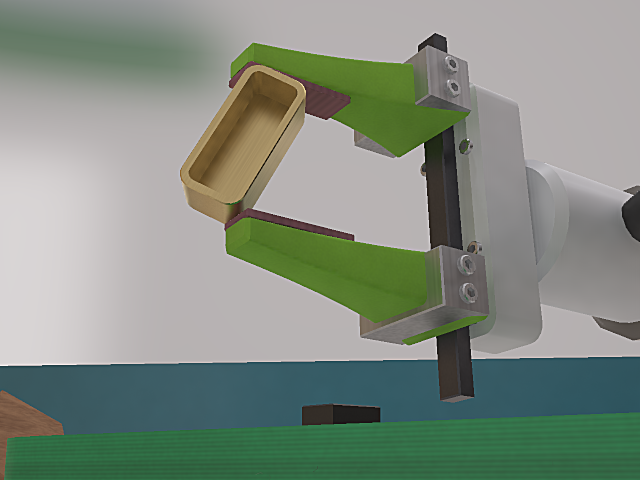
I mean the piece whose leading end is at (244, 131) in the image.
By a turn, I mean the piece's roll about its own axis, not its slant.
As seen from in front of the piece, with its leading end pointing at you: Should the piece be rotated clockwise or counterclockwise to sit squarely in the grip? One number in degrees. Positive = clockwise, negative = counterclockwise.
-28
